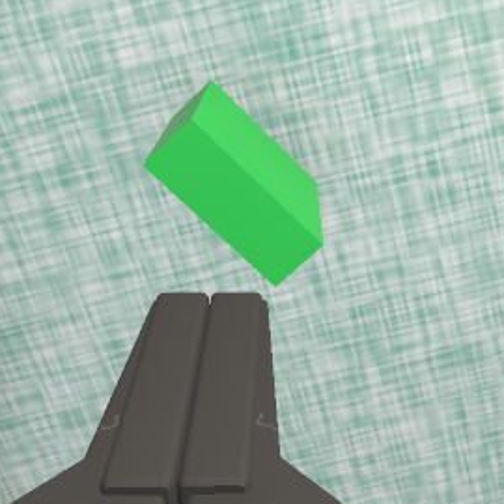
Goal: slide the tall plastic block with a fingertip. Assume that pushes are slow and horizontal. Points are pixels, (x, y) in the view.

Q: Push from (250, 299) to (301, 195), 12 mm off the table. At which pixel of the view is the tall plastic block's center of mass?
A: (241, 175)

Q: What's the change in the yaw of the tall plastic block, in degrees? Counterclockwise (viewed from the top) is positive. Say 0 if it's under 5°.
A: 33
